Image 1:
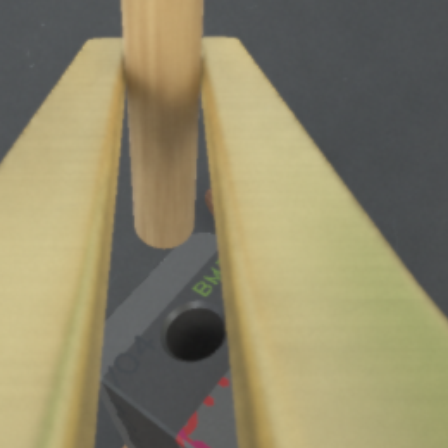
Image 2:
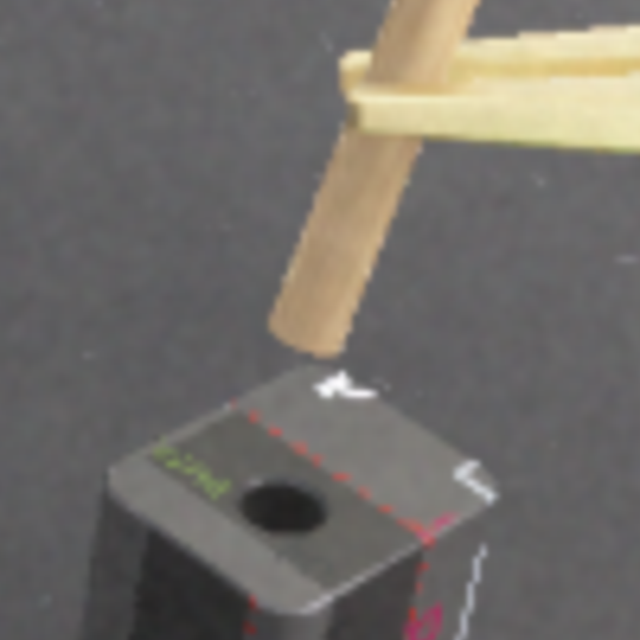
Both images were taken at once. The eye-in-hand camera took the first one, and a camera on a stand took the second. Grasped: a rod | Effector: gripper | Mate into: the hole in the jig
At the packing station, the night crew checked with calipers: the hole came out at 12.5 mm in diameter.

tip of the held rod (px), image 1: [164, 222]
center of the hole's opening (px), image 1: [194, 330]
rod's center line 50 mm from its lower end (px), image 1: [162, 16]
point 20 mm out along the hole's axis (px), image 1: [169, 264]
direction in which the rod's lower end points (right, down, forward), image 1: [0.01, 0.73, 0.69]
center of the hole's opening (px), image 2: [282, 504]
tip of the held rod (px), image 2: [303, 337]
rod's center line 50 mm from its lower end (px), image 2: [425, 22]
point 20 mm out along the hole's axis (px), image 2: [302, 398]
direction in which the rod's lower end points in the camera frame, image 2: [-0.33, 0.89, 0.32]
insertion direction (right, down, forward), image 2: [-0.13, 0.82, 0.56]
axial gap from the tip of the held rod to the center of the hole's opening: 30 mm
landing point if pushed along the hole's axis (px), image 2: [273, 496]
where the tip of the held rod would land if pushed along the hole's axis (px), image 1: [201, 323]
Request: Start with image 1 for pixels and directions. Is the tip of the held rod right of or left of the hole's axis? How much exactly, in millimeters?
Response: right, 2 mm
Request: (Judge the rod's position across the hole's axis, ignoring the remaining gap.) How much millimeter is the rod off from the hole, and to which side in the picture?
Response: 2 mm to the right
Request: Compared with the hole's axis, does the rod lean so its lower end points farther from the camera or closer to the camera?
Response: farther
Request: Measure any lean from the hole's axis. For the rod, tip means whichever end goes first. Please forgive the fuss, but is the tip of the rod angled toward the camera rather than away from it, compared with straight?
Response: No
